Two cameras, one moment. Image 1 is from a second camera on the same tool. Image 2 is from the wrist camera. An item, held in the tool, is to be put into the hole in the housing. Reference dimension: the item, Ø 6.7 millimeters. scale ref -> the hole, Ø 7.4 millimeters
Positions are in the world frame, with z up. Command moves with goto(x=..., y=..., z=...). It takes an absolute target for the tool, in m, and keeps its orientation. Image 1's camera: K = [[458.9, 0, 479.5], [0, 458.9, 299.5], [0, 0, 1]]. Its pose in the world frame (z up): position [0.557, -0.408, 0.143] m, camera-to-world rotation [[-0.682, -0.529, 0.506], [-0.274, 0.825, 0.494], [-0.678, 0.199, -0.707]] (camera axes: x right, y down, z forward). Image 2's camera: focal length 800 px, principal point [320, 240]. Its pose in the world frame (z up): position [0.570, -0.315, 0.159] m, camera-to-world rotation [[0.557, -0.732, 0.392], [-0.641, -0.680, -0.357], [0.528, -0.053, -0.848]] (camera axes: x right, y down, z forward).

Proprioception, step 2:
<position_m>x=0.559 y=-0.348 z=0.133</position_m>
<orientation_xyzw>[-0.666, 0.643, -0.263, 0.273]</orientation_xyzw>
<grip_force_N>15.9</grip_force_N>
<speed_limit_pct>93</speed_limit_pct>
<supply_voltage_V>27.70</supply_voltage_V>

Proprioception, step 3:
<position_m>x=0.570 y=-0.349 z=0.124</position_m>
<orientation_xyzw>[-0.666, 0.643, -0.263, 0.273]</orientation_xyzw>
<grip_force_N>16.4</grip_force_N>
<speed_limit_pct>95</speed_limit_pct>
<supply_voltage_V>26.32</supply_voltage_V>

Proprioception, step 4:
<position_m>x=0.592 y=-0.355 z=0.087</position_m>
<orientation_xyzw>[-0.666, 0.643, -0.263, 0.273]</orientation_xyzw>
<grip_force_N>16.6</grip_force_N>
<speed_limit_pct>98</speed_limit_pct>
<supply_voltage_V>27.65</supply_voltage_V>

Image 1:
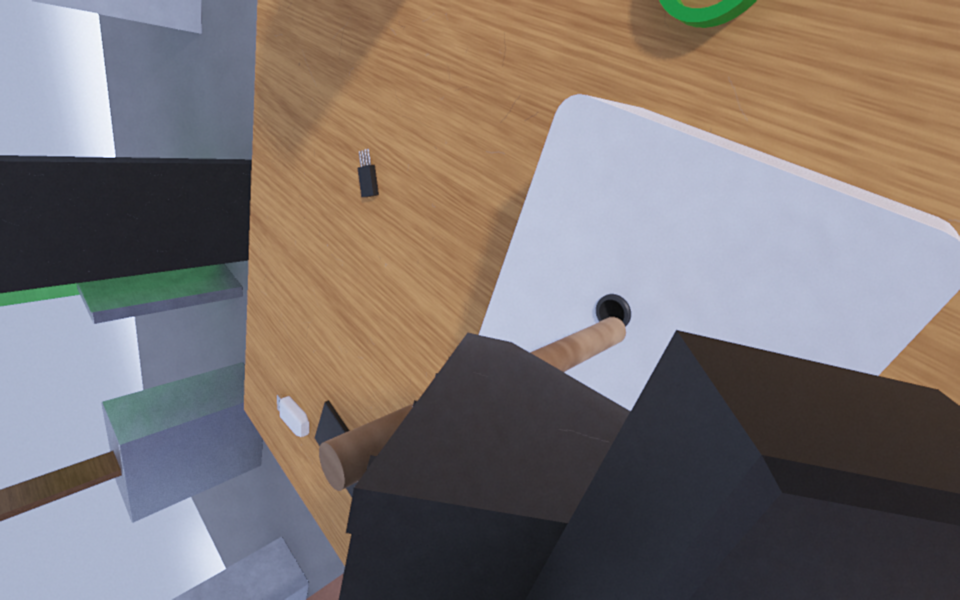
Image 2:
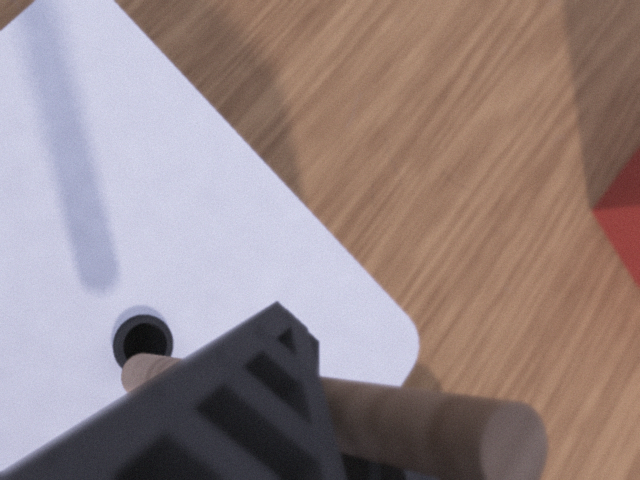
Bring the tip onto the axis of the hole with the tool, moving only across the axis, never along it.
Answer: goto(x=0.597, y=-0.355, z=0.087)
